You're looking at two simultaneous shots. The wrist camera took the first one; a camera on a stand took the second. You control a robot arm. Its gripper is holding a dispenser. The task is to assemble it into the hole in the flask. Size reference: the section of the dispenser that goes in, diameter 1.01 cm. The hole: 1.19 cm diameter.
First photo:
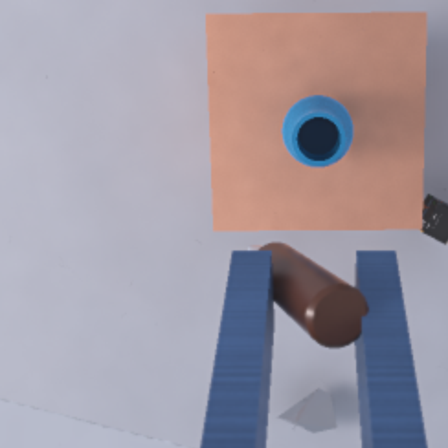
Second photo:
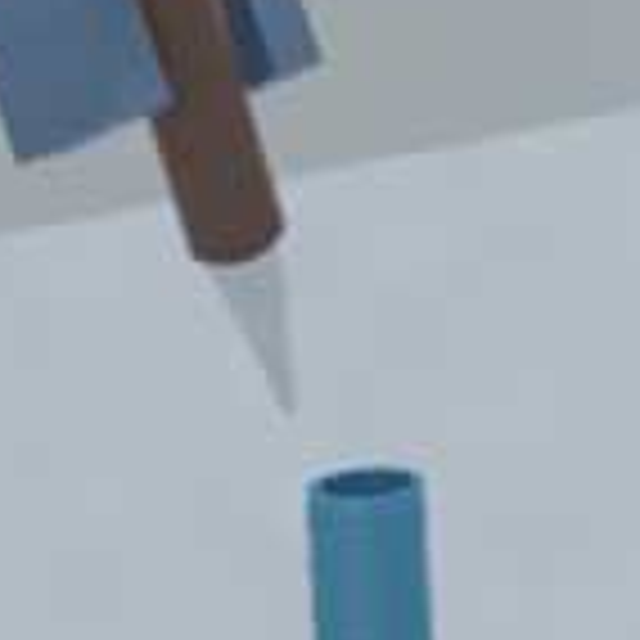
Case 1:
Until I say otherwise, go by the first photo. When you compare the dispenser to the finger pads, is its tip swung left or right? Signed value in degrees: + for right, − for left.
-18

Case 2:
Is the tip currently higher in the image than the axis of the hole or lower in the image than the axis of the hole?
Lower

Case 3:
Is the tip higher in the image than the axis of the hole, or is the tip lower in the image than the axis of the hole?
Lower

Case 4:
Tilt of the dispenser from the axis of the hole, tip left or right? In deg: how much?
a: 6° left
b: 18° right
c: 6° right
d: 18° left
d
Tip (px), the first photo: (251, 248)
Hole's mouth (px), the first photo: (318, 139)
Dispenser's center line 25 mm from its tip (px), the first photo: (275, 267)
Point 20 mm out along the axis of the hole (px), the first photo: (319, 143)
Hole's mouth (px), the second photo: (365, 483)
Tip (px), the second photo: (290, 410)
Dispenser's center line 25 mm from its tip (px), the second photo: (238, 239)
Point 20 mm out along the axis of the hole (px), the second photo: (357, 321)
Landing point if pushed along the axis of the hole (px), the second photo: (290, 413)
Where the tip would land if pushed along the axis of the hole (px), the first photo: (251, 248)

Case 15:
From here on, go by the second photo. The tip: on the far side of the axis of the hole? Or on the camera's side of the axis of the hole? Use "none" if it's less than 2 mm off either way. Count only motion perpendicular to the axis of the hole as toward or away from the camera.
Far side

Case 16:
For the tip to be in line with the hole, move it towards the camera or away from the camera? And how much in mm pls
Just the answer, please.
34 mm towards
